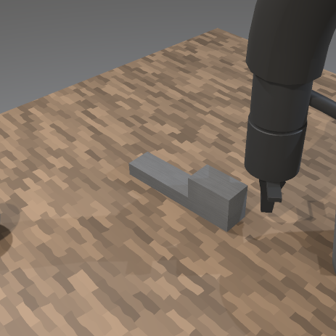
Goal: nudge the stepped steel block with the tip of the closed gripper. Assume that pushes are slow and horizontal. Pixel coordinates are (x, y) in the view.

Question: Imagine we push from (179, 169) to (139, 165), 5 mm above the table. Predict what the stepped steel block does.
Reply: It slides, and turns counterclockwise by about 10° (seen from above).
